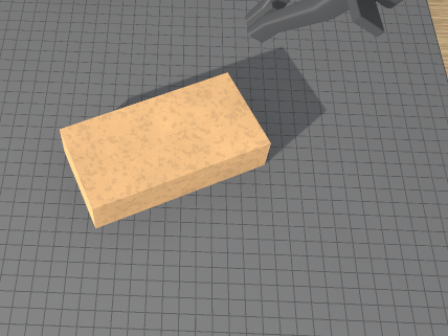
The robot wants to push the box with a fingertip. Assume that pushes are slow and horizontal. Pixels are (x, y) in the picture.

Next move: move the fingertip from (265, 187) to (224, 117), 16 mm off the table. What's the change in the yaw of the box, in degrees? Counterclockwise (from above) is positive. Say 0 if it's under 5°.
30
